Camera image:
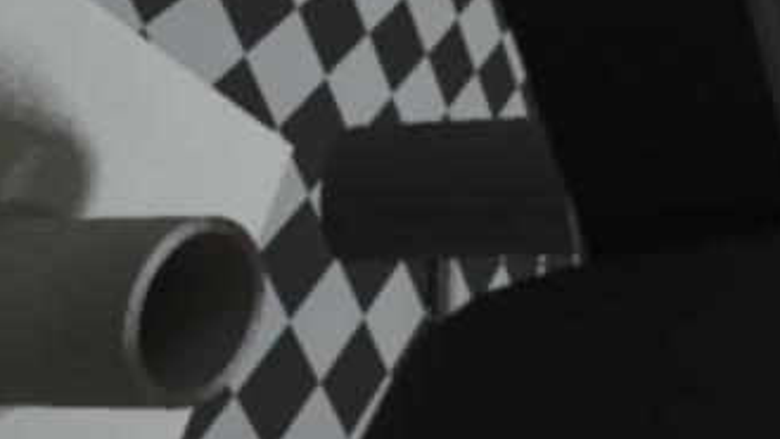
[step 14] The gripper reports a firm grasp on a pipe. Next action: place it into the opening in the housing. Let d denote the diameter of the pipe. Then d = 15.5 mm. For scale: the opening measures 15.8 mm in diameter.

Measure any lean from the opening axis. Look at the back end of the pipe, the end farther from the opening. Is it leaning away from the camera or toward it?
Away
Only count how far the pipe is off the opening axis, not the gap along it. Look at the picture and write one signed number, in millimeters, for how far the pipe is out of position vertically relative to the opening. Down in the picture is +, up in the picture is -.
-12 mm
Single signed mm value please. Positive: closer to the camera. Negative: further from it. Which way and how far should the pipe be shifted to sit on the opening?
11
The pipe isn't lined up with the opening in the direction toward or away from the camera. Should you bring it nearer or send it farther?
Nearer
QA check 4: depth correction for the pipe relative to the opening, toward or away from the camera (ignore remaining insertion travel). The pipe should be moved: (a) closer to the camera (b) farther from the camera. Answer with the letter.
a
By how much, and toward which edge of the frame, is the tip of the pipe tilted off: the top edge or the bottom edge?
1.5° toward the bottom edge
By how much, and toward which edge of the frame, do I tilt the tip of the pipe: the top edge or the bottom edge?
1.5° toward the top edge
